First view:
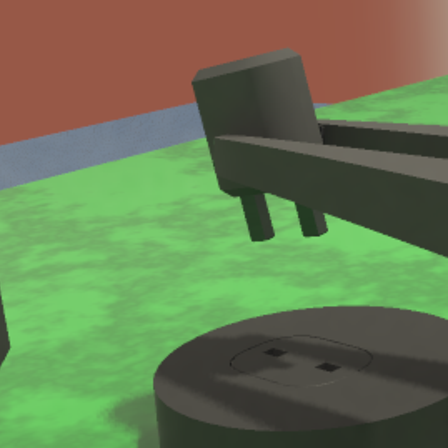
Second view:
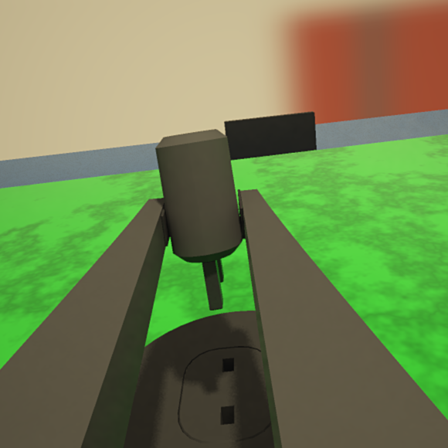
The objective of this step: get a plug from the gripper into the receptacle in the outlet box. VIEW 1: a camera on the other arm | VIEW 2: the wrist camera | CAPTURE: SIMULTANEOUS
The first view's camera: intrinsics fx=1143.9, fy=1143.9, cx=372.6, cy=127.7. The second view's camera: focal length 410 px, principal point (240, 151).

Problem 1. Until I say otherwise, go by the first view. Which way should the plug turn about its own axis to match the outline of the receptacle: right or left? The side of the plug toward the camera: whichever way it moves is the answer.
Left
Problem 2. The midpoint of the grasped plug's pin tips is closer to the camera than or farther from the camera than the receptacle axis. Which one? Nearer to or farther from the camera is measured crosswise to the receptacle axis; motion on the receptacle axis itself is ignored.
Farther
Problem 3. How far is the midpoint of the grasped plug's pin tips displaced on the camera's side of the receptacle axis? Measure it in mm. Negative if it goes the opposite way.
-1.1
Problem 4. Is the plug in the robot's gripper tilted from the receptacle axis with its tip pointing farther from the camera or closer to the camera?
Closer
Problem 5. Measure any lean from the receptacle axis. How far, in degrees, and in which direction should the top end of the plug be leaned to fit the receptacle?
9.7° to the right
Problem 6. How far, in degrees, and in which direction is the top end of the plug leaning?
9.7° to the left
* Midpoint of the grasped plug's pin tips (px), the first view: (289, 237)
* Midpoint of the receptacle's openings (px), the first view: (301, 359)
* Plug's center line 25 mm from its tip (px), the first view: (267, 154)
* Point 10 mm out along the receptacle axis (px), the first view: (298, 327)
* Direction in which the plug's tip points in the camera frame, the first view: [0.24, 0.97, 0.09]
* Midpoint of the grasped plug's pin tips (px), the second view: (217, 292)
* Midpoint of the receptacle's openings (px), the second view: (227, 388)
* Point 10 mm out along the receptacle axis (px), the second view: (224, 363)
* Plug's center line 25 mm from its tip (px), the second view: (205, 218)
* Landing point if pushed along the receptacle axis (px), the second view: (228, 385)
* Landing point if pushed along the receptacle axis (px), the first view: (299, 358)
